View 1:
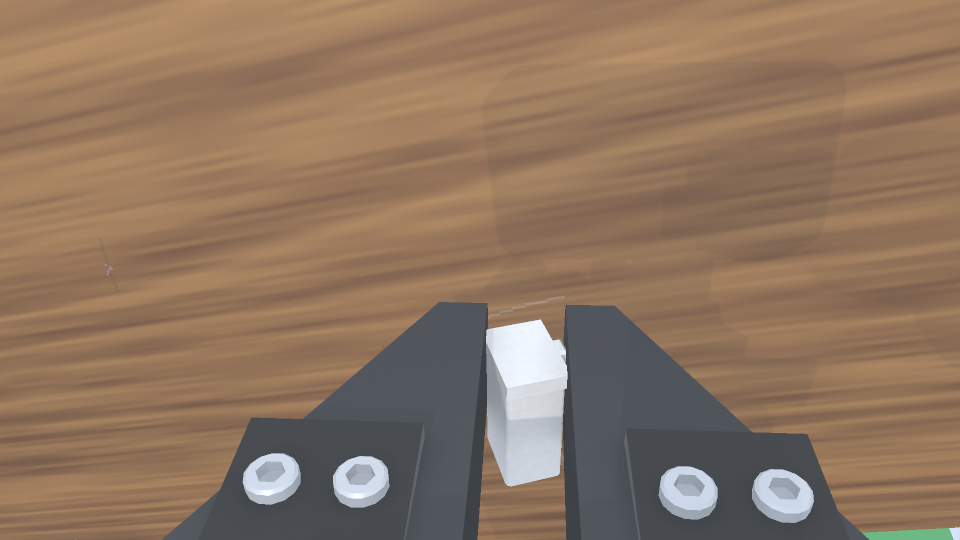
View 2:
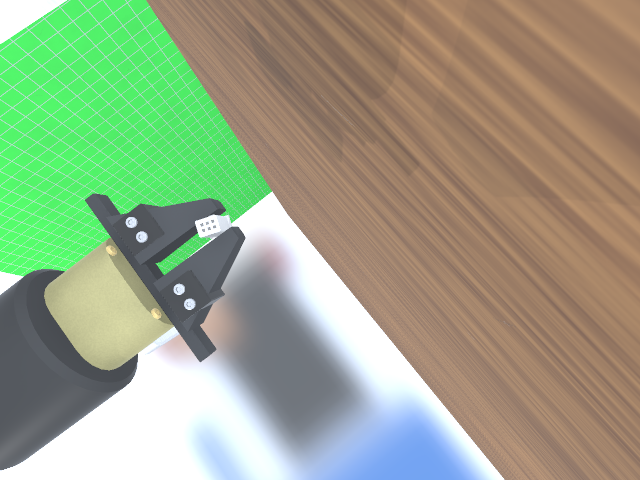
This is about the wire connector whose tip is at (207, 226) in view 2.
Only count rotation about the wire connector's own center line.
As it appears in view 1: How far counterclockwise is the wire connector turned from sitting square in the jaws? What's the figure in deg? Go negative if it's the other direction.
19
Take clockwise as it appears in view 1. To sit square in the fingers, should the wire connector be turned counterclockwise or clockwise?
clockwise
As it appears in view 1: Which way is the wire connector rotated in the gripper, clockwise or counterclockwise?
counterclockwise
